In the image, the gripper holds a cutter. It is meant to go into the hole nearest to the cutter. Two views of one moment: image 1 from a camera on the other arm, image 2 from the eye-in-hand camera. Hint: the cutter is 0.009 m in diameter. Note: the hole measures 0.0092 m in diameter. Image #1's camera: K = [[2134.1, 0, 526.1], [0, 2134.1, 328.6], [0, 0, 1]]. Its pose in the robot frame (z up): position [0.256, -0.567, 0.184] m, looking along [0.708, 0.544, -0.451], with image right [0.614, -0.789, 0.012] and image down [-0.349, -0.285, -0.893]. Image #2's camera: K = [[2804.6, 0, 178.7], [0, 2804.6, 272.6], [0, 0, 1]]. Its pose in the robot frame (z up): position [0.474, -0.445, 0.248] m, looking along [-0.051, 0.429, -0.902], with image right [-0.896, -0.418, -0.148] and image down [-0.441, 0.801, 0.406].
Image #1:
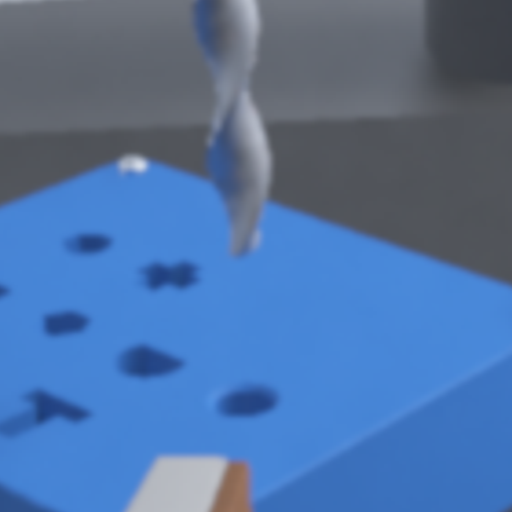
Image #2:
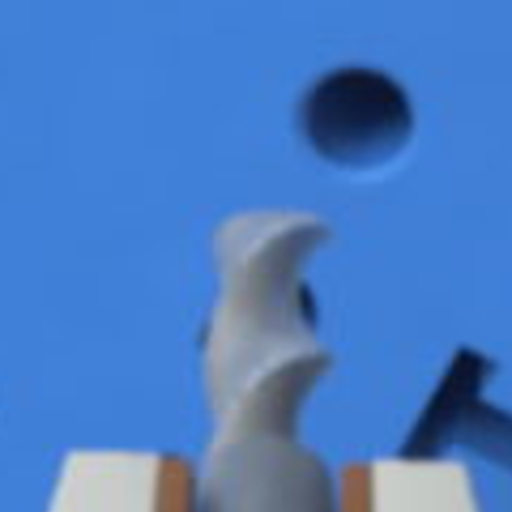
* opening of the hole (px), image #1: (243, 399)
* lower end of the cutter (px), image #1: (245, 243)
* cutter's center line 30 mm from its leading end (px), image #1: (228, 58)
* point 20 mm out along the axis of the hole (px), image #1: (236, 280)
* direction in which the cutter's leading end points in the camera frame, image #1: [0.01, 0.84, 0.54]
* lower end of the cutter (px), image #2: (273, 234)
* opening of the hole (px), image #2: (357, 123)
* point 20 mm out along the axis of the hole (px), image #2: (334, 215)
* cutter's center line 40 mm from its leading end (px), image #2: (266, 482)
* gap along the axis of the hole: 0.0241 m
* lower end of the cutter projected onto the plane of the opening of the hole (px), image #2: (307, 121)
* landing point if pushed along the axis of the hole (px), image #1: (252, 386)
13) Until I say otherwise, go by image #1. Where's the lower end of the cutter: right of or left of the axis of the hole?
right
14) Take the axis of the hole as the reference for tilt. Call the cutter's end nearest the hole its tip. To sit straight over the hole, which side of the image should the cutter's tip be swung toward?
Left
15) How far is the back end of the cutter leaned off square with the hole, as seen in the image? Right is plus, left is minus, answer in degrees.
-2°
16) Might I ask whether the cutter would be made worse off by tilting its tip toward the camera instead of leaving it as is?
No
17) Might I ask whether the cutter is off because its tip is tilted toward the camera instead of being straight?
No
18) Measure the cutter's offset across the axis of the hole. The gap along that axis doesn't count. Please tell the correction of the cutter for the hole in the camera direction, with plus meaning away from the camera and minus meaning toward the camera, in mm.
-4.0 mm
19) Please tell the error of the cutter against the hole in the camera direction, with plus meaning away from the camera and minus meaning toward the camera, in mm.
+4.0 mm
